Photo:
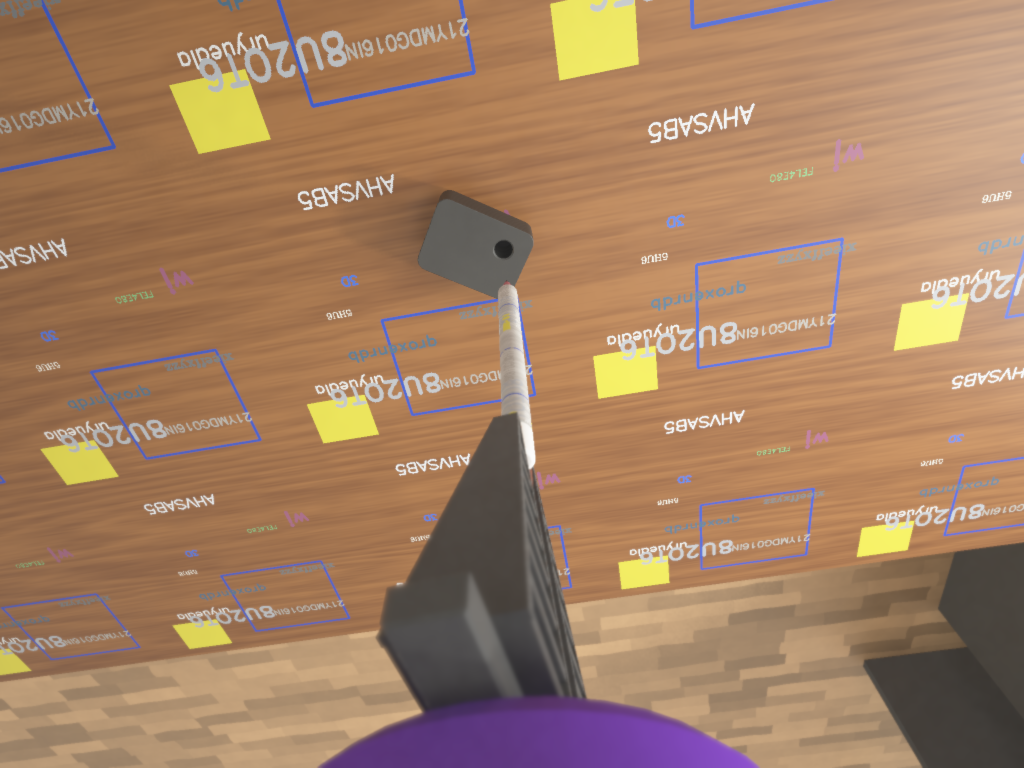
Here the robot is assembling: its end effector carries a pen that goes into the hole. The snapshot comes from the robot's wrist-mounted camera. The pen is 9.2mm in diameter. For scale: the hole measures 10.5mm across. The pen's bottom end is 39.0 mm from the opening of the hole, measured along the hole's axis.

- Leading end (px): (506,281)
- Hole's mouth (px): (503,249)
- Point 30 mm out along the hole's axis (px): (504,267)
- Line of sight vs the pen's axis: 20°
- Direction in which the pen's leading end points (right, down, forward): [-0.03, -0.51, 0.86]
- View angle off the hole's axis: 17°
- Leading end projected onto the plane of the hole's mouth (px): (505,256)
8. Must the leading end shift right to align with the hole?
No
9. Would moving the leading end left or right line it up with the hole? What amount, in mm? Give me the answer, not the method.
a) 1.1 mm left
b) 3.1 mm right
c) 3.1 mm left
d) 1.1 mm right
a
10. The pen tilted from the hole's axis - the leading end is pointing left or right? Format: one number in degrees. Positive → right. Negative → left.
-1
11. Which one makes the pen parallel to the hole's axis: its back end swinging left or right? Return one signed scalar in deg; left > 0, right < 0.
1
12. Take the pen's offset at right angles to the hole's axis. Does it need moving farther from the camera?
No.
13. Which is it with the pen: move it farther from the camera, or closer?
Move it closer to the camera, 3.9 mm.
